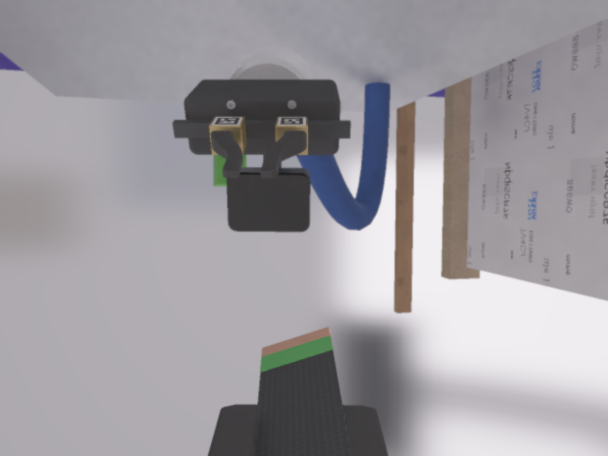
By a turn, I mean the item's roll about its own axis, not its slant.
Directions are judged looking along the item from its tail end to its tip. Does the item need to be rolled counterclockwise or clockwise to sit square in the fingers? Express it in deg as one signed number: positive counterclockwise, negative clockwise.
-19
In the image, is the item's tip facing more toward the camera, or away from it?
Away
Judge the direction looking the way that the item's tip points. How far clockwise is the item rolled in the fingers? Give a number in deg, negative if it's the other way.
-19
